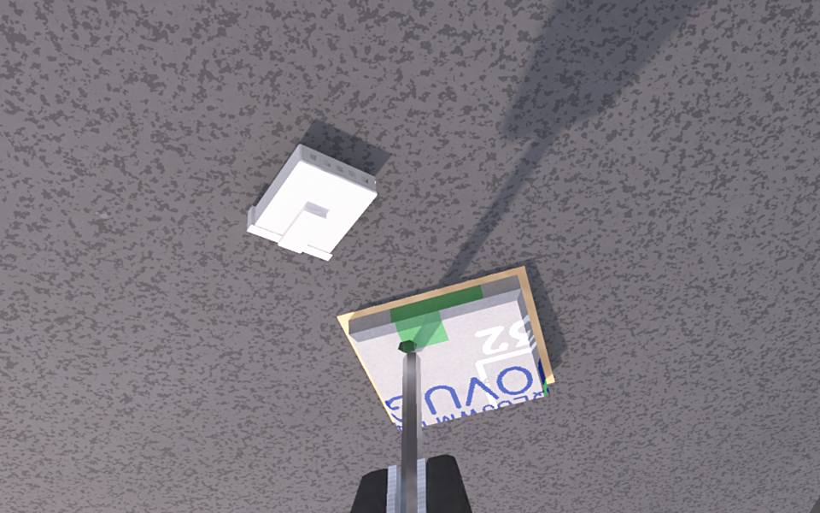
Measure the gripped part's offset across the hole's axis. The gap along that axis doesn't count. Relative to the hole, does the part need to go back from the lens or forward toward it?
Forward toward the lens, 2.9 mm.

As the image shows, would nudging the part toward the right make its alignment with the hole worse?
Yes

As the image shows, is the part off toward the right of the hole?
Yes

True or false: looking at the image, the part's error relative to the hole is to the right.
True

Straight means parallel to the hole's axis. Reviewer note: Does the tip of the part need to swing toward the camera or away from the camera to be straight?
The tip needs to swing 16° toward the camera.

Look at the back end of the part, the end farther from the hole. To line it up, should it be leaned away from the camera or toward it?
Away

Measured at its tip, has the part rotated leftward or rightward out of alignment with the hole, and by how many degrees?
Rightward, 4°

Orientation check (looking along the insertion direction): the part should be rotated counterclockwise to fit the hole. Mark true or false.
True

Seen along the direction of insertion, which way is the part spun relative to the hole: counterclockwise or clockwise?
It's spun clockwise.
